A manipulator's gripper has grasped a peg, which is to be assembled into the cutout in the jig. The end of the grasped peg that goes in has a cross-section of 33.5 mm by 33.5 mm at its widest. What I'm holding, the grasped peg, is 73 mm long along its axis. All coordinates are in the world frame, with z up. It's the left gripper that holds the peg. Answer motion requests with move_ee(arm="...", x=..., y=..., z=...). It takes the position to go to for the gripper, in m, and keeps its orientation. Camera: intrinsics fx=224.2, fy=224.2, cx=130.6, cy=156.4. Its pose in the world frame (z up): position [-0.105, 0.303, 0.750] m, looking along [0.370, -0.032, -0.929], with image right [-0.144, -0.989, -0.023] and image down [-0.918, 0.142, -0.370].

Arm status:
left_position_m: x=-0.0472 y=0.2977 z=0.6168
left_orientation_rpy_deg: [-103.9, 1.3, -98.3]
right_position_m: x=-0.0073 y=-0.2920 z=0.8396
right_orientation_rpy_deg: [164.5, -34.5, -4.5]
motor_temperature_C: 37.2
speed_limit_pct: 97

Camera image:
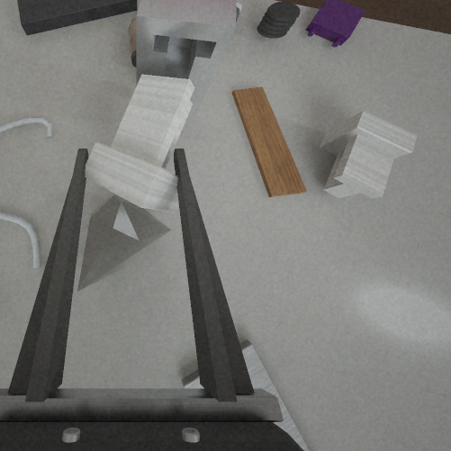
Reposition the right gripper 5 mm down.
move_ee(arm="right", x=-0.0073, y=-0.2920, z=0.8346)
